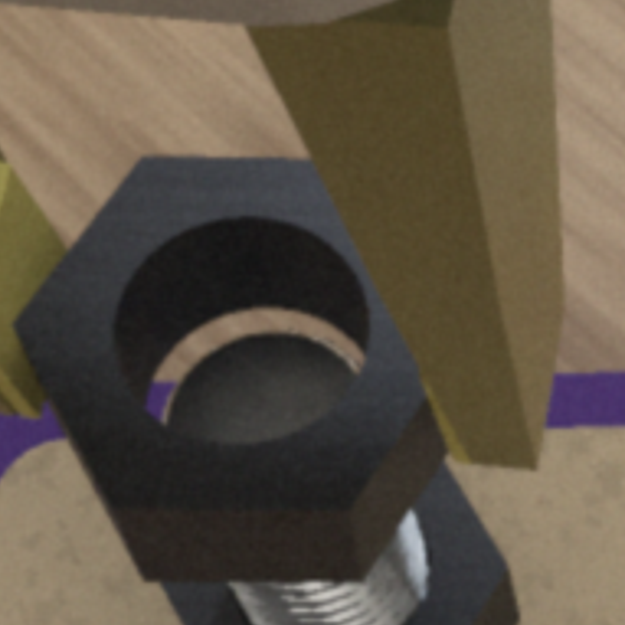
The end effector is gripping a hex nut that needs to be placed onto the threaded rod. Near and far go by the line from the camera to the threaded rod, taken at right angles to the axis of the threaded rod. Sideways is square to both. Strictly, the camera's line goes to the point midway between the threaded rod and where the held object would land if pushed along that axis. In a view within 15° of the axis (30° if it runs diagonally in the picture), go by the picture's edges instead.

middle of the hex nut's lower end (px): (263, 413)
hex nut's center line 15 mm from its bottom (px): (248, 351)
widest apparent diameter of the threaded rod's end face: 206 px
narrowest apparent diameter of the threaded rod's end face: 181 px
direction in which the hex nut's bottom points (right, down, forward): [-0.07, 0.39, 0.92]
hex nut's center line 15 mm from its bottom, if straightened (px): (236, 350)
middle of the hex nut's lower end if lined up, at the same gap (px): (264, 415)
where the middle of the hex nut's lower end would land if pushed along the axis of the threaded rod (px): (267, 420)
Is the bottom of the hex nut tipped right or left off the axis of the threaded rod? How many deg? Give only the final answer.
4 deg left
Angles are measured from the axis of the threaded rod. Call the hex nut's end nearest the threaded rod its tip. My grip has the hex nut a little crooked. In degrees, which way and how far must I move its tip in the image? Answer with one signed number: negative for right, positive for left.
-4°
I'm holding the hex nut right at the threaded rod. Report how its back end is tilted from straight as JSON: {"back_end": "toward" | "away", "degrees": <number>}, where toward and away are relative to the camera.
{"back_end": "toward", "degrees": 2}
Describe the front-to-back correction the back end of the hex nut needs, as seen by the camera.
Leaning away from the camera
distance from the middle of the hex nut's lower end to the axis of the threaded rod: 0.000 m
